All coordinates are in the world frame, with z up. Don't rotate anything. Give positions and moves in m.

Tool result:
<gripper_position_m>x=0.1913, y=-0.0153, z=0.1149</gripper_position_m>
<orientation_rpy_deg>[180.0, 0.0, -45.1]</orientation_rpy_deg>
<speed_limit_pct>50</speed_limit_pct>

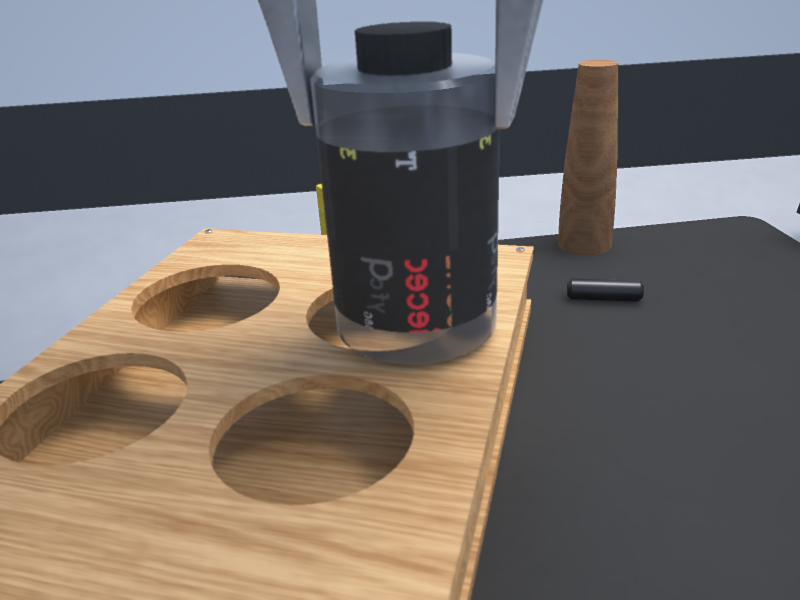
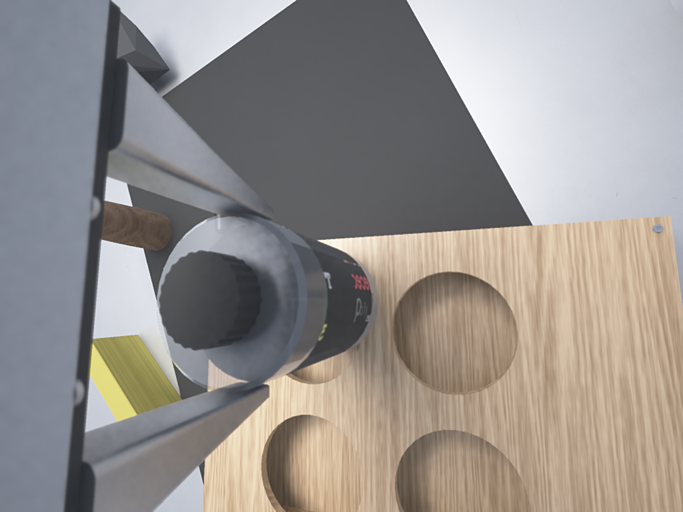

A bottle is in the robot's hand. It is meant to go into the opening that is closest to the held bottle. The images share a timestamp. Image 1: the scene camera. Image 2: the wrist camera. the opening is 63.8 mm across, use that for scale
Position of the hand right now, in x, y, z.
x=0.1913, y=-0.0153, z=0.1149
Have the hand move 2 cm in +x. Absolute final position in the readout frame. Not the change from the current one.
x=0.2113, y=-0.0153, z=0.1149
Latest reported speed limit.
50%
